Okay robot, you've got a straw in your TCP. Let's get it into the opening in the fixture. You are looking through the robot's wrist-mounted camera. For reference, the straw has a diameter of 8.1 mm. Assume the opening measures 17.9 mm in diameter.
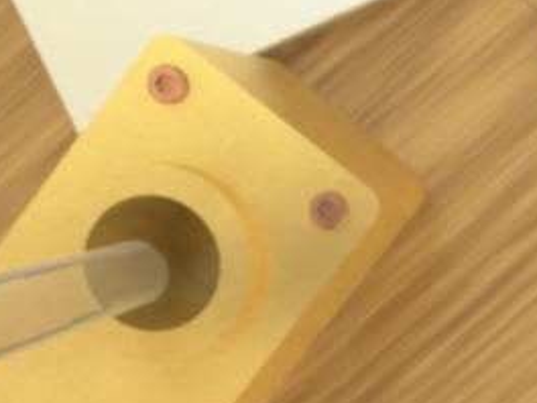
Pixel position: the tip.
(136, 272)
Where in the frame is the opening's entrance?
(151, 263)
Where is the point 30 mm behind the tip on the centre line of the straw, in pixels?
(16, 310)
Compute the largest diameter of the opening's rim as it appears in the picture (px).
140 px
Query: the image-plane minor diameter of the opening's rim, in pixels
133 px
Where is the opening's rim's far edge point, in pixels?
(87, 283)
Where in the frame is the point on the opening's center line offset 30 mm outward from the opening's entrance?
(37, 298)
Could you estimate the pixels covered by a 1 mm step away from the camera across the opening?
7.6
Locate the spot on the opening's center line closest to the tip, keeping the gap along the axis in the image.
(146, 265)
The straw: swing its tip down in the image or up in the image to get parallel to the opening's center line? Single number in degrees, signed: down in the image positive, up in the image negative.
0
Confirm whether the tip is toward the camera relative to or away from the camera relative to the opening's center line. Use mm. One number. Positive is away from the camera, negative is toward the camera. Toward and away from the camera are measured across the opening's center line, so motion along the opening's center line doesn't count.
+1.4
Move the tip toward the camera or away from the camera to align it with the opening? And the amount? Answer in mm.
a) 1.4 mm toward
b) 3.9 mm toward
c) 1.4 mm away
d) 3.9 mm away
a
